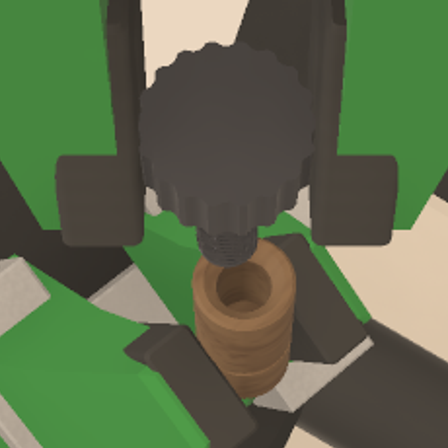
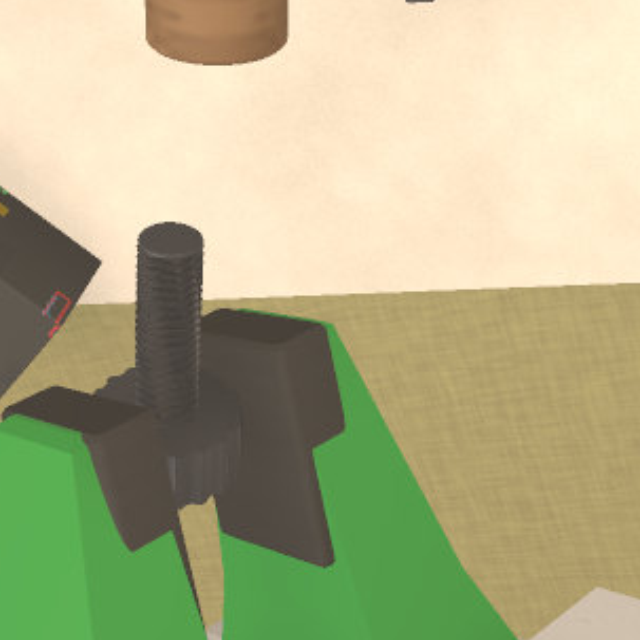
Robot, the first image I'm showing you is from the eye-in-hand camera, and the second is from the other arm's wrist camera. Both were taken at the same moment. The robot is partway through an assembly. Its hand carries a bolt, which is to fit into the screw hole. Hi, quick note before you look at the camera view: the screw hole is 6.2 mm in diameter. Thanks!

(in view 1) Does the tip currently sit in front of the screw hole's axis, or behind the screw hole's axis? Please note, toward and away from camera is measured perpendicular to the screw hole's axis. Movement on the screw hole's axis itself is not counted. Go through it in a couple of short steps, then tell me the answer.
View 1: tip at (227, 240), screw hole at (244, 281)
View 2: tip at (170, 237), screw hole at (216, 41)
Let g be the gap along the axis, d the offset away from view 1's camera, and s the offset to the right in view 1
s ≈ -1.7 mm
In view 1 it looks 3.9 mm out along the axis: 0.4 g + 0.91 d + 0.01 s = 3.9
In view 2 it looks 17.2 mm out along the axis: 0.94 g + 0.26 d - 0.23 s = 17.2
Solving: g = 19.0 mm, d = -4.0 mm
=> in front
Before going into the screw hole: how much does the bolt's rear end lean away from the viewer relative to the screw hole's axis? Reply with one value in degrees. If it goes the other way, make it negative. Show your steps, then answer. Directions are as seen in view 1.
If it were straight, the bolt would be seen about 26° from end-on
It's seen about 22° from end-on
Its rear end leans 26 - 22 = 4° toward the viewer, so its tip points away from the viewer
=> -4
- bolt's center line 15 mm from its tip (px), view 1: (226, 173)
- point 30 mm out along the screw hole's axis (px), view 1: (245, 144)
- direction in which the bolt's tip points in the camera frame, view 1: [-0.02, 0.26, 0.96]
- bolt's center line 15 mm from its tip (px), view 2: (166, 378)
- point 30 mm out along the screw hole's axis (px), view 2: (216, 356)
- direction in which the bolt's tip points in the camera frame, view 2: [0.05, -0.90, -0.44]
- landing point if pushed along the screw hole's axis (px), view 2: (168, 33)
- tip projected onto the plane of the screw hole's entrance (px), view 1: (228, 315)
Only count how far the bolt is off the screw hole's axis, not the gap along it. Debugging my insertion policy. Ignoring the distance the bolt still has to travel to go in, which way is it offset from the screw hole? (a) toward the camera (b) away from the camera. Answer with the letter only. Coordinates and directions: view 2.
b
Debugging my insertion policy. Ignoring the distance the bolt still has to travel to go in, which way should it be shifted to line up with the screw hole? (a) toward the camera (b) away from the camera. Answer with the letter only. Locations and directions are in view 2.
a
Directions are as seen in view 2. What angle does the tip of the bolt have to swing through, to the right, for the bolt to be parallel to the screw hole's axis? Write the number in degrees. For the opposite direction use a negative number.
-2
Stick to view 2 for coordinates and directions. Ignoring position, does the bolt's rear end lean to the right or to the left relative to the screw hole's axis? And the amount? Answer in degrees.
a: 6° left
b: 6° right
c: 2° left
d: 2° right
c
